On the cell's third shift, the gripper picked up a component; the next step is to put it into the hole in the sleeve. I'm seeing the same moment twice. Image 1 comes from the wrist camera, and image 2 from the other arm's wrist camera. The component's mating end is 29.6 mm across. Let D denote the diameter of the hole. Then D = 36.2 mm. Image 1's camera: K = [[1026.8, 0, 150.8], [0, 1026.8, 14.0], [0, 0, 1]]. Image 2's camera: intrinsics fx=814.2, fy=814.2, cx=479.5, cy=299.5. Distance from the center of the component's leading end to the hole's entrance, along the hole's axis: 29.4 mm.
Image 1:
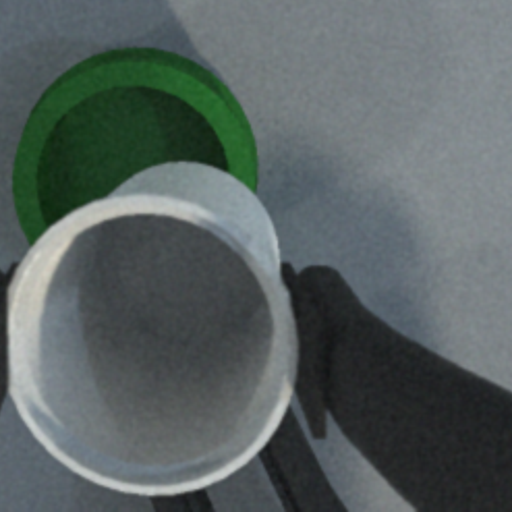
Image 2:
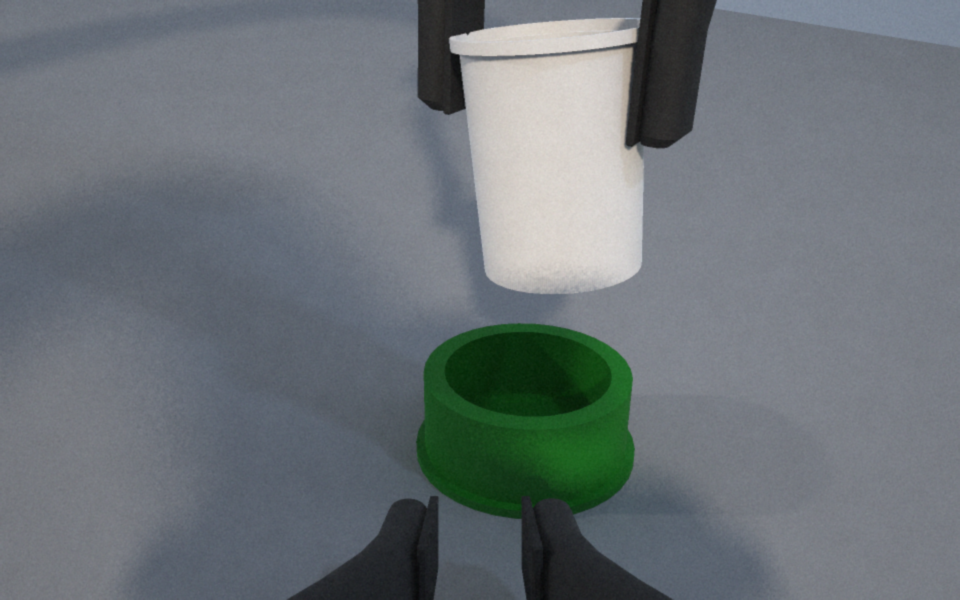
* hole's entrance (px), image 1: (133, 182)
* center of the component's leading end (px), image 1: (184, 256)
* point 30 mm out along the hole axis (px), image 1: (123, 214)
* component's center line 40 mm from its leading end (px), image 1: (149, 337)
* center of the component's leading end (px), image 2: (562, 264)
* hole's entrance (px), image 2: (527, 370)
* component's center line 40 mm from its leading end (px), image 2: (551, 45)
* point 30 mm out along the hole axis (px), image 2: (532, 241)
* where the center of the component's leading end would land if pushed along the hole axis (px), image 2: (554, 396)
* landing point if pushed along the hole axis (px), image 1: (184, 218)

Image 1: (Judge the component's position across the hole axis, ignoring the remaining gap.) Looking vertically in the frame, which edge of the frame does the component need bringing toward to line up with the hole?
The top edge

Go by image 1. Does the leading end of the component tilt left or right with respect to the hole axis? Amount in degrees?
right, 6.0 deg

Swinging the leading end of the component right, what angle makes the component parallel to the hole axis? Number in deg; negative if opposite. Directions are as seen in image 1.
-6.0

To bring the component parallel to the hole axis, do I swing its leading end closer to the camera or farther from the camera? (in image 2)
farther

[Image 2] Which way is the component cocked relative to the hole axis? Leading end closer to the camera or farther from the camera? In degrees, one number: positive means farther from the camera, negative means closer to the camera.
-2.1
